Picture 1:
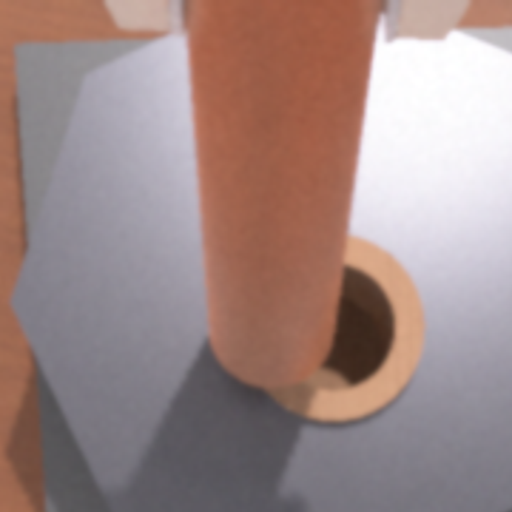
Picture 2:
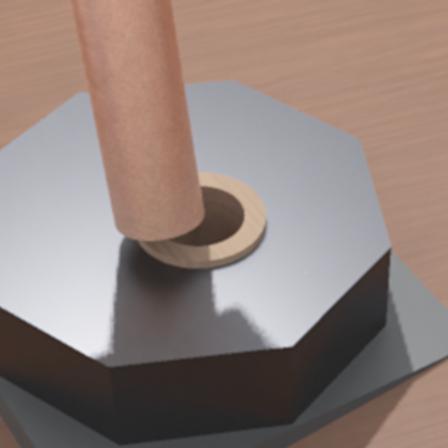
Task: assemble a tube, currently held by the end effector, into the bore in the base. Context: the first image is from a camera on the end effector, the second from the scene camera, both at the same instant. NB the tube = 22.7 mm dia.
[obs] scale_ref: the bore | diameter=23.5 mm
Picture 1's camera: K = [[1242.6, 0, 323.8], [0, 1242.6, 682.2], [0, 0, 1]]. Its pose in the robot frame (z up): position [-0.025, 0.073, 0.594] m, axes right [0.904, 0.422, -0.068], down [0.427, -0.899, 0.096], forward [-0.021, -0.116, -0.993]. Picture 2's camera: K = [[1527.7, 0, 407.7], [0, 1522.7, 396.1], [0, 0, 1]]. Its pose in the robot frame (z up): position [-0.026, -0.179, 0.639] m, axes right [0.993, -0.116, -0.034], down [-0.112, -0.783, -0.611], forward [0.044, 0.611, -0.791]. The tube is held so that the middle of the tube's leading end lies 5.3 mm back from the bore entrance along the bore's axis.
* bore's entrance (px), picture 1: [333, 327]
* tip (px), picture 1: [271, 328]
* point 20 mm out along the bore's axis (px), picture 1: [339, 304]
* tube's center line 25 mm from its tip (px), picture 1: [273, 262]
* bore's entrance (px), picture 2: [199, 215]
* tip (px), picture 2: [159, 217]
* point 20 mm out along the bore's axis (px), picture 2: [195, 155]
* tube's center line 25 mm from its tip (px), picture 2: [143, 128]
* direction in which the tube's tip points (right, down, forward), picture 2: [0.06, 0.81, 0.59]
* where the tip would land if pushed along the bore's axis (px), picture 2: [161, 233]
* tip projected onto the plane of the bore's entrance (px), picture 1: [271, 334]
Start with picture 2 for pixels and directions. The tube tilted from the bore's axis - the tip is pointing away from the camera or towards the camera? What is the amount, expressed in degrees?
13.3° towards
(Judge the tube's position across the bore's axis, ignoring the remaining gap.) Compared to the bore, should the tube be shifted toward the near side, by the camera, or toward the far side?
Toward the far side, 5.9 mm.
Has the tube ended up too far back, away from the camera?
No
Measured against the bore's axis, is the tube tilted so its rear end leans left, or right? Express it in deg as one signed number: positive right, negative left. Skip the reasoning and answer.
-4.5
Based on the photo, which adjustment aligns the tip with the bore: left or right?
right
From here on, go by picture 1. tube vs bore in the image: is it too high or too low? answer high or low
low
